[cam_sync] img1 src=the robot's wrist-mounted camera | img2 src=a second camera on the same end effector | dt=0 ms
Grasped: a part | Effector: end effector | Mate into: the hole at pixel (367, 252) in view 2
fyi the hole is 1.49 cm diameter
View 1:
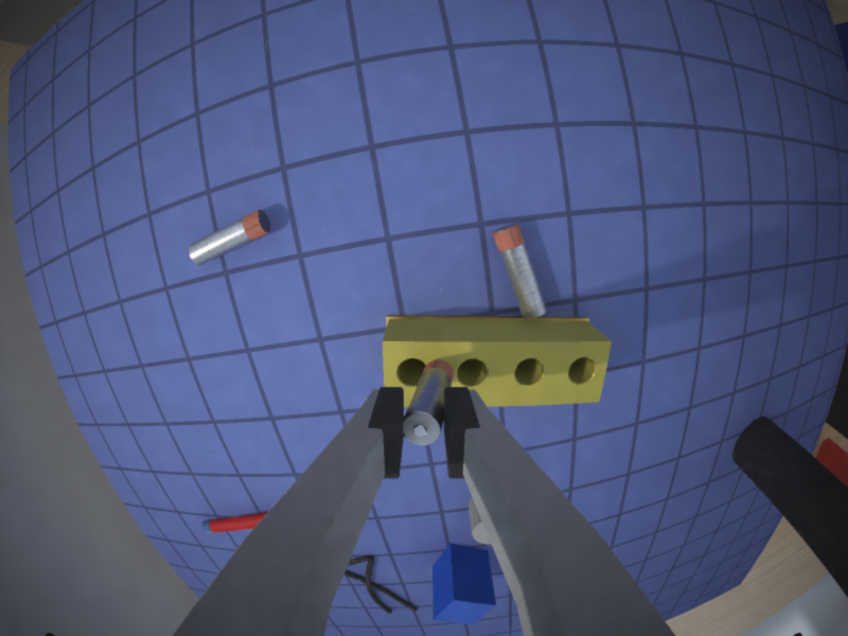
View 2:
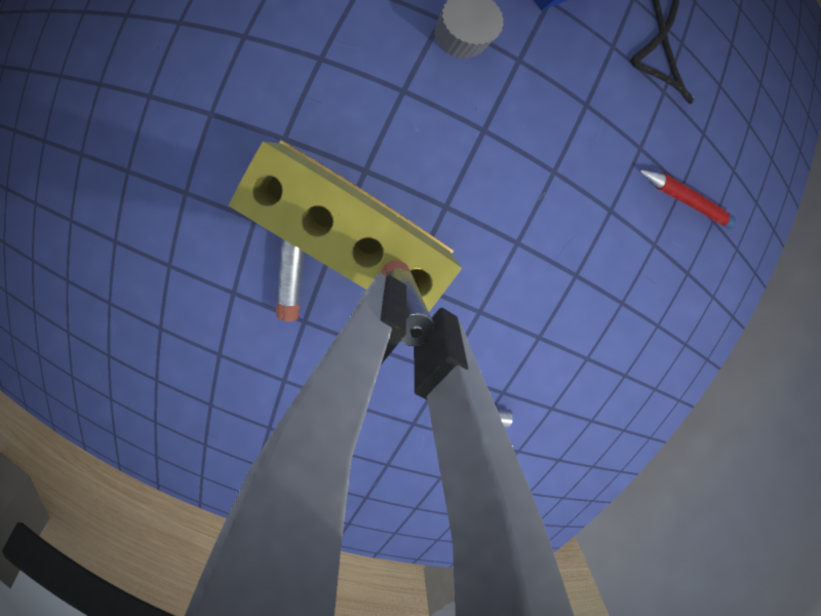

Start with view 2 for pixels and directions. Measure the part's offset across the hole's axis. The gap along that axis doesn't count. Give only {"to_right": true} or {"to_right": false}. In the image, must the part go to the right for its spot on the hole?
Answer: {"to_right": false}
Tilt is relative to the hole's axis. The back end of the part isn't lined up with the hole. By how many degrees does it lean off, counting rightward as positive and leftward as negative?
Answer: +6.7°
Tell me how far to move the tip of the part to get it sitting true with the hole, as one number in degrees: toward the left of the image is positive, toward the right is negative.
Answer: -6.7°
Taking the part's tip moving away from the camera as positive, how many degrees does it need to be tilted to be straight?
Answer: 7.0°
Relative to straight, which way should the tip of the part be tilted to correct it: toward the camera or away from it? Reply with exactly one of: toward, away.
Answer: away
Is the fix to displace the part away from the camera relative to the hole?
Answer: No
